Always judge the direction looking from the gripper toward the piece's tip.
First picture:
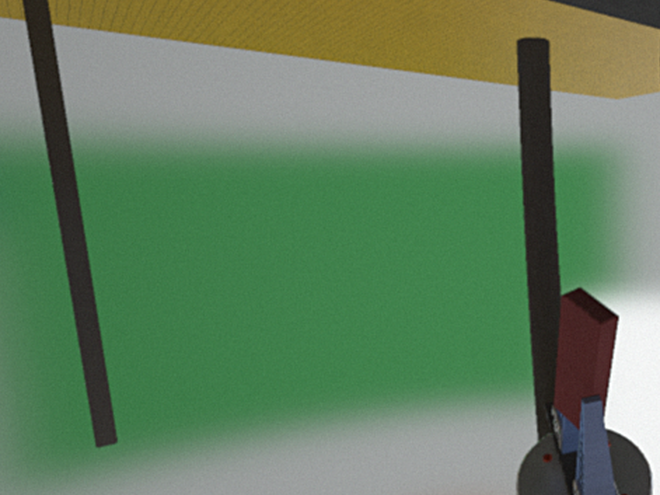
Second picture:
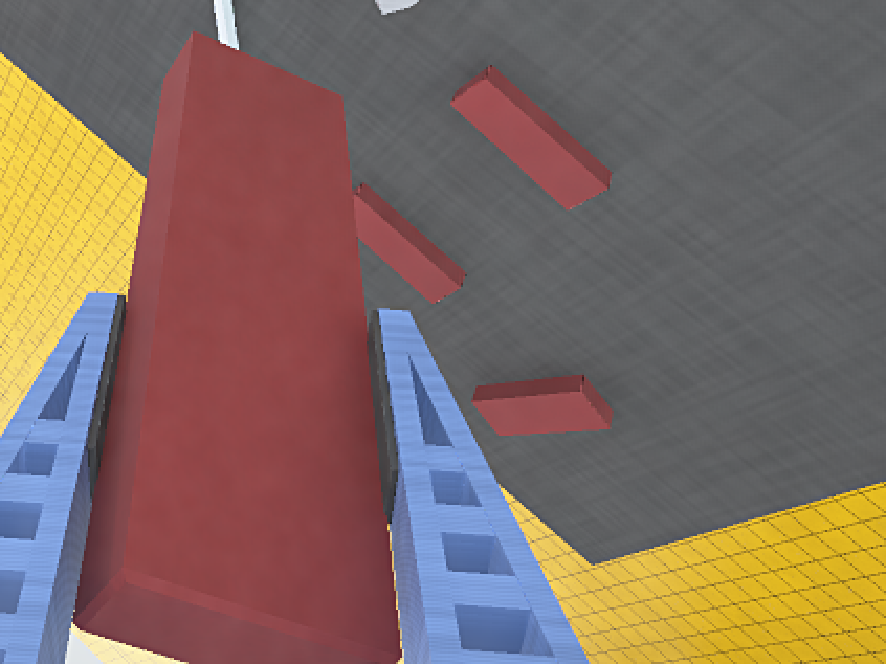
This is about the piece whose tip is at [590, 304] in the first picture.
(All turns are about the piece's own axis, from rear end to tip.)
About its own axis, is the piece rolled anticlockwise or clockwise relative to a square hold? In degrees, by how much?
26° clockwise
